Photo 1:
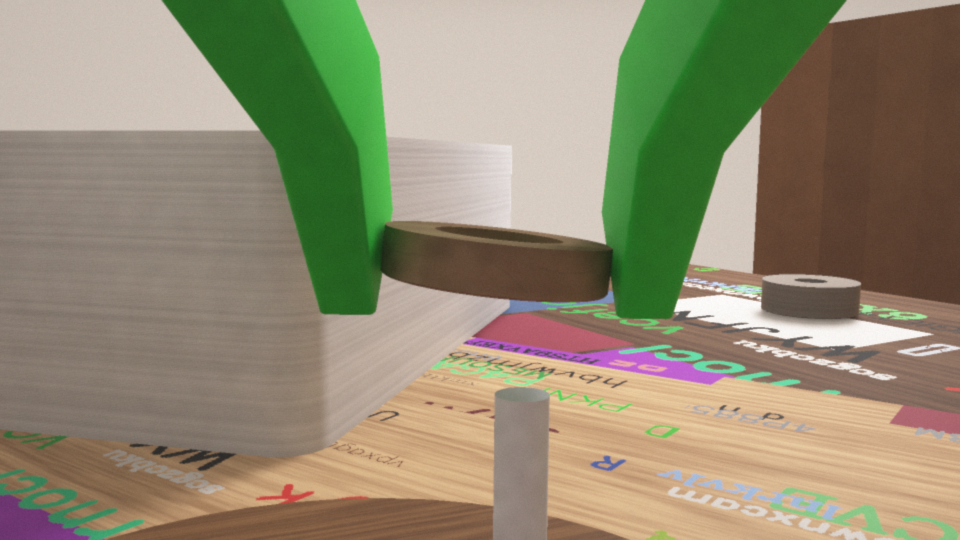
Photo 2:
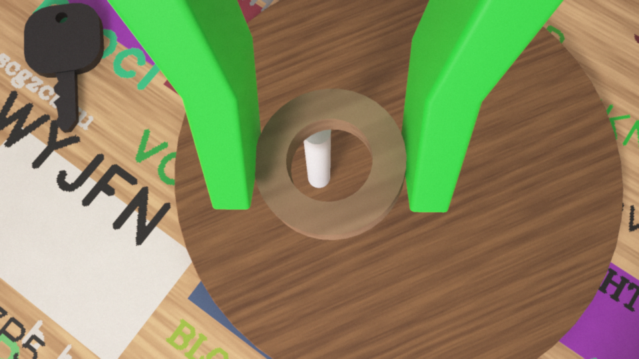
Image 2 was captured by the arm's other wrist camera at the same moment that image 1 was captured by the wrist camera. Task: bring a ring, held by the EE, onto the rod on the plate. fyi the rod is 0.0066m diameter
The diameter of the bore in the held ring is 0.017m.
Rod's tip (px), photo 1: (522, 394)
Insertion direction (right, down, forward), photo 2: [0.01, 0.27, 0.96]
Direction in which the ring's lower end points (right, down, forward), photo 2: [0.11, 0.25, 0.96]
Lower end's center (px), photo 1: (493, 281)
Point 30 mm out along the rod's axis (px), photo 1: (526, 138)
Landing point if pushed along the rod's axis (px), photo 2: (331, 183)
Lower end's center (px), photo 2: (331, 168)
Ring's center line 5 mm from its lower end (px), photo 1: (497, 244)
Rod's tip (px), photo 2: (316, 131)
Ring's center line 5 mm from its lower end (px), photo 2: (329, 161)
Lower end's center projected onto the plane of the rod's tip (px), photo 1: (492, 368)

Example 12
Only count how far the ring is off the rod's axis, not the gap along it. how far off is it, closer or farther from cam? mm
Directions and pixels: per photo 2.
closer, 12.6 mm

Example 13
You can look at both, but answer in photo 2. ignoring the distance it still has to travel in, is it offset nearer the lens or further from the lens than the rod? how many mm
nearer the lens, 12.6 mm

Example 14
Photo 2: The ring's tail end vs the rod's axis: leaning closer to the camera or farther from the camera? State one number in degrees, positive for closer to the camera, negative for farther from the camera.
1
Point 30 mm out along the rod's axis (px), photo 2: (313, 72)

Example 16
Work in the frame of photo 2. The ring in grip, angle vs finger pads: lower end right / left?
Right

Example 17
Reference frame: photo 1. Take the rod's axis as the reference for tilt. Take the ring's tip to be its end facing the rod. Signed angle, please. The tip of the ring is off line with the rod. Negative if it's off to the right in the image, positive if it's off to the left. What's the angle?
6°

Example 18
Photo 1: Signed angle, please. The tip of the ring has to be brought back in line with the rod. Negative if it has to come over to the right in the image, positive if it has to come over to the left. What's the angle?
-6°
